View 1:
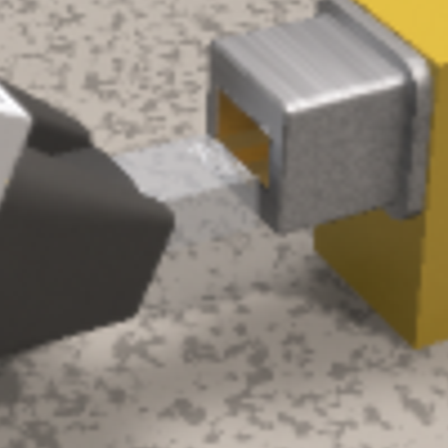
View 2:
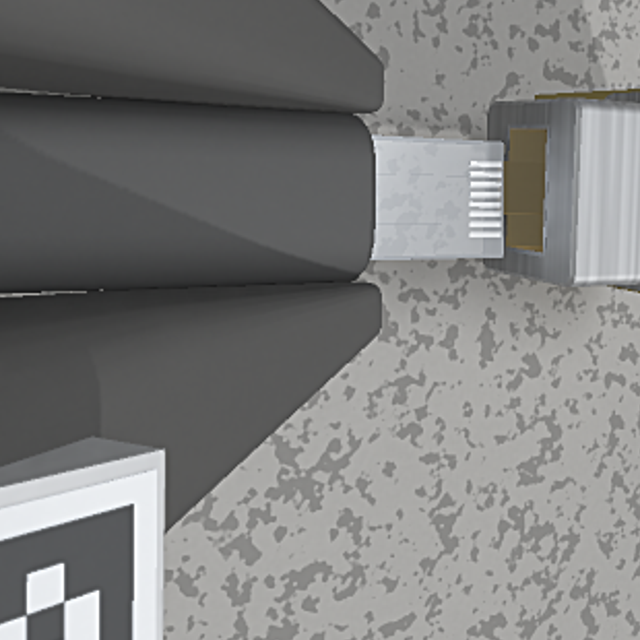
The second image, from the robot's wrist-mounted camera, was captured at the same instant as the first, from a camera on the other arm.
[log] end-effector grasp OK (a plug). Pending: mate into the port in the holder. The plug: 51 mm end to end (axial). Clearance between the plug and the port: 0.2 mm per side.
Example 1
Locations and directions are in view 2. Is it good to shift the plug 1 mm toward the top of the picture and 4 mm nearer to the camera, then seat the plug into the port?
Not yet. Twist the plug 3 degrees clockwise, as seen from its tail end. Then make that move, and guide it straight in.
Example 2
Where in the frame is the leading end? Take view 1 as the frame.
x=233, y=178
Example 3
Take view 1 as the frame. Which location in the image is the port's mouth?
x=242, y=137
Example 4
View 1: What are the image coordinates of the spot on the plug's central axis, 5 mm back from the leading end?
x=195, y=188
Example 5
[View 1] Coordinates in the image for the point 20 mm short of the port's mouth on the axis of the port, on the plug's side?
x=88, y=177
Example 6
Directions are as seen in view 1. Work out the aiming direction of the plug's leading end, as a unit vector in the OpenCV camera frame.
[0.91, -0.18, 0.37]
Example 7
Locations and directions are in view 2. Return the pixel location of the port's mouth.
x=526, y=189
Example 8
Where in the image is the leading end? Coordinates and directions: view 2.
x=488, y=199
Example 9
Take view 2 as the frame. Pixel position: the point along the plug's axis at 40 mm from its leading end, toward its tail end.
x=56, y=193
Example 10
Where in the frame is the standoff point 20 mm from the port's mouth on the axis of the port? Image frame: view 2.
x=335, y=185
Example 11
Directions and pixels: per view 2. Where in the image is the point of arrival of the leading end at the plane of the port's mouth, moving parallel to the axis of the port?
x=503, y=199
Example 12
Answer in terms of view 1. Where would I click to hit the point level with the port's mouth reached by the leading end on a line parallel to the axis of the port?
x=246, y=175
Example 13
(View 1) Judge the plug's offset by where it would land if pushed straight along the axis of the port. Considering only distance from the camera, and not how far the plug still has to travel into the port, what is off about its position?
It is too far from the camera
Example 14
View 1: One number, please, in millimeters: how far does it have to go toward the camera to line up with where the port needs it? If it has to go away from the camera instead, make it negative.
+2 mm
